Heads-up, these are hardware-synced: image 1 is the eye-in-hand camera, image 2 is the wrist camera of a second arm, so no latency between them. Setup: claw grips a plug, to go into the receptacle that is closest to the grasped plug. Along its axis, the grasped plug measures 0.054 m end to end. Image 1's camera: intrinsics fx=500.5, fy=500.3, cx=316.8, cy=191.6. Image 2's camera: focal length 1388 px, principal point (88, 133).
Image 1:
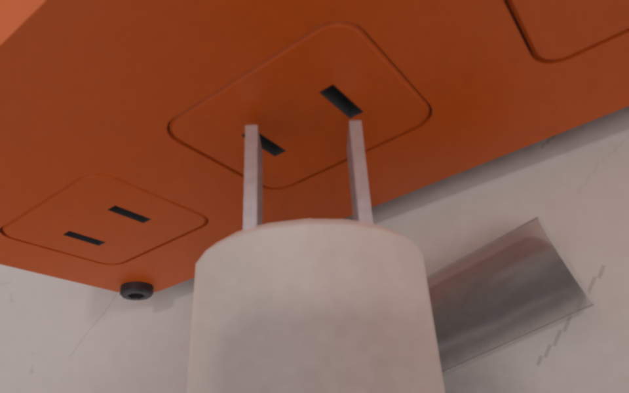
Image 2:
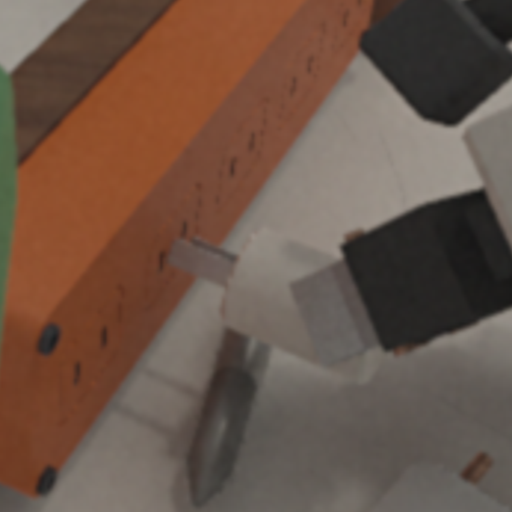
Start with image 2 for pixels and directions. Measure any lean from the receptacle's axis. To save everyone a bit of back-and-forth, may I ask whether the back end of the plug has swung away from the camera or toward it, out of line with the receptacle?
Toward

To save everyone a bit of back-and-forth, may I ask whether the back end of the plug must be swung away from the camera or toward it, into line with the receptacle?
Away

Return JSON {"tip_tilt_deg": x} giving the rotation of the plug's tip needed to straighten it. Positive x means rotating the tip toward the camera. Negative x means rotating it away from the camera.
{"tip_tilt_deg": 2}

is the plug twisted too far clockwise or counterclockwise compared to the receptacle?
clockwise

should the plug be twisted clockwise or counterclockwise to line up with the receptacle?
counterclockwise
